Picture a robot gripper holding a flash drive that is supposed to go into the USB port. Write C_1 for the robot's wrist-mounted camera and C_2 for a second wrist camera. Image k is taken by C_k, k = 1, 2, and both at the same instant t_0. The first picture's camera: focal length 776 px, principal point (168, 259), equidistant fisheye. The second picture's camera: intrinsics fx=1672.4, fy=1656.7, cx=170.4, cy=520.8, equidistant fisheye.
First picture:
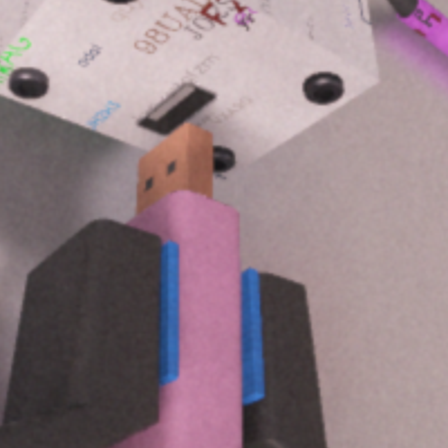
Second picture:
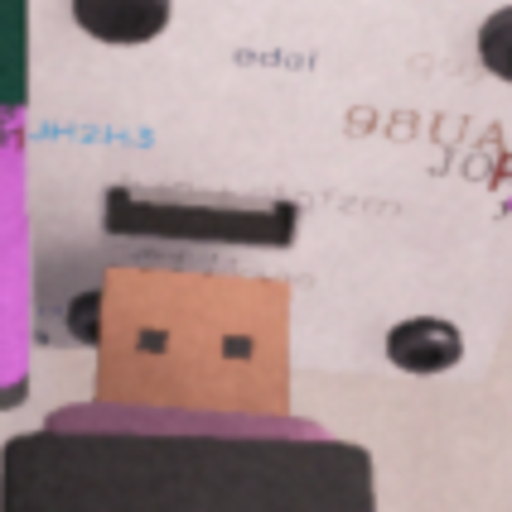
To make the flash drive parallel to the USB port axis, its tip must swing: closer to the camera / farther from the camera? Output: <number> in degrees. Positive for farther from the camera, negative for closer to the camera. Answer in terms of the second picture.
+0.3

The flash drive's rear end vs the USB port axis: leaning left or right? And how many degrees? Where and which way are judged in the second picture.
0.1° right

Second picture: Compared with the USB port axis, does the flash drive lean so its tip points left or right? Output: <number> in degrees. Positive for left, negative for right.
+0.1
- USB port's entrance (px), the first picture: (175, 110)
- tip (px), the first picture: (174, 145)
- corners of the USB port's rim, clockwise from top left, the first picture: (136, 124), (187, 81), (217, 96), (165, 136)
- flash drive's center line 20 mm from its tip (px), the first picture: (171, 278)
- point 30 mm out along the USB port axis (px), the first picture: (169, 307)
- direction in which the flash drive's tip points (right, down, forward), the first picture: [0.03, -0.91, 0.42]
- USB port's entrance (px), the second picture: (200, 217)
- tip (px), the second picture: (196, 290)
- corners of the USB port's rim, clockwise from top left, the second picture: (106, 185), (299, 201), (290, 248), (104, 233)
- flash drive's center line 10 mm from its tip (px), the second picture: (189, 421)
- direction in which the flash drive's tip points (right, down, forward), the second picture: [0.05, -0.89, 0.45]
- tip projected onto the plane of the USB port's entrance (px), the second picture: (200, 217)
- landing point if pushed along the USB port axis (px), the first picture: (175, 110)
